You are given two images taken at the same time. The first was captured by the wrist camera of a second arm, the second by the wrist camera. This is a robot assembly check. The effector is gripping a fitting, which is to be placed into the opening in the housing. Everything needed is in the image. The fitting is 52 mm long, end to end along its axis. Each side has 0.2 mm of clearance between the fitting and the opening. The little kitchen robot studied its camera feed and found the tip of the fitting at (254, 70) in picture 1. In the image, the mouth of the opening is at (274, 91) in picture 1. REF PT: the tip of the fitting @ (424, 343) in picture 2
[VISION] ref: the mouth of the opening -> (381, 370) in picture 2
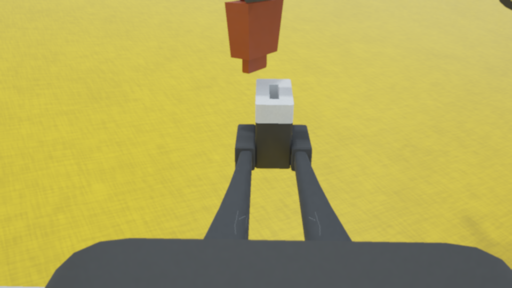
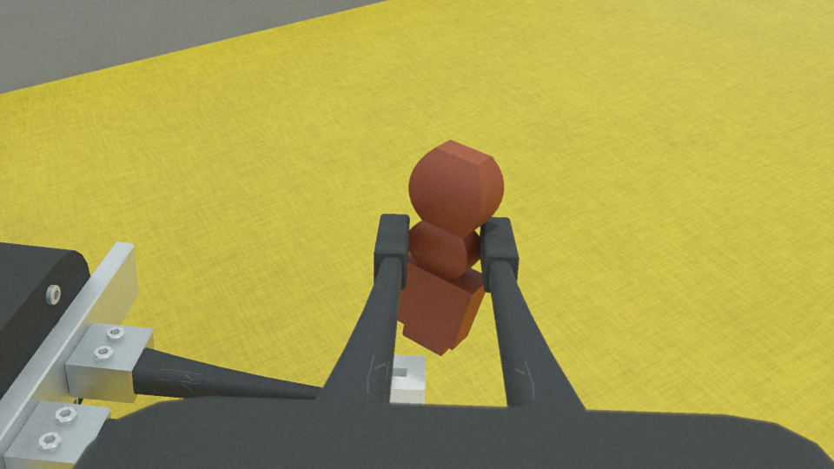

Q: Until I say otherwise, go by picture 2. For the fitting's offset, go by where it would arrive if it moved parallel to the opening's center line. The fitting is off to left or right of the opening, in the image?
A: Right

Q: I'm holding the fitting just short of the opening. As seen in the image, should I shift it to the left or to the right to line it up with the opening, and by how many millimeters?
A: To the left, 10.3 mm

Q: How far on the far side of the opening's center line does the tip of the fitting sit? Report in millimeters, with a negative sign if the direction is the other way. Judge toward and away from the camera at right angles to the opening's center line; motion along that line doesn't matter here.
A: 6.3

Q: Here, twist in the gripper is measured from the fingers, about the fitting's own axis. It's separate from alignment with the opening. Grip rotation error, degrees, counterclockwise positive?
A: -31.8°

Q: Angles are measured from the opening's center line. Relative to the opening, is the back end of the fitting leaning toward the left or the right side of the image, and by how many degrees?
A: Toward the right side, 7.5 degrees

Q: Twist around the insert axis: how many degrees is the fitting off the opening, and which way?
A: 31.8°, clockwise

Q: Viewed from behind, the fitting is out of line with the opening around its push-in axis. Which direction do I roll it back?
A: Counterclockwise

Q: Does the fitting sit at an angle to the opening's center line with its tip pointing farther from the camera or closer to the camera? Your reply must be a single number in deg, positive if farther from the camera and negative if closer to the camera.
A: 0.5

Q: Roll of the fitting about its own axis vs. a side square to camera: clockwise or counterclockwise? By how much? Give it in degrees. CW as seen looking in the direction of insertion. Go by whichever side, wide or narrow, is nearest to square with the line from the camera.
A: Clockwise, 25.4°
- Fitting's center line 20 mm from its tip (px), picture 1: (255, 10)
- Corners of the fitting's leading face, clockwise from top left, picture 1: (242, 72), (260, 66), (266, 67), (248, 73)
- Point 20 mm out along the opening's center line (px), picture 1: (275, 31)
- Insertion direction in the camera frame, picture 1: [-0.01, 0.87, 0.50]
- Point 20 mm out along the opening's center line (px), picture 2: (381, 302)
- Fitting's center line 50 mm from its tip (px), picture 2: (462, 159)
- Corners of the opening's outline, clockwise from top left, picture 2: (356, 365), (407, 367), (406, 376), (355, 374)
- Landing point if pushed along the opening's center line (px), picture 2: (424, 354)
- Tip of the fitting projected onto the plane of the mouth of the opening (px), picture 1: (254, 79)
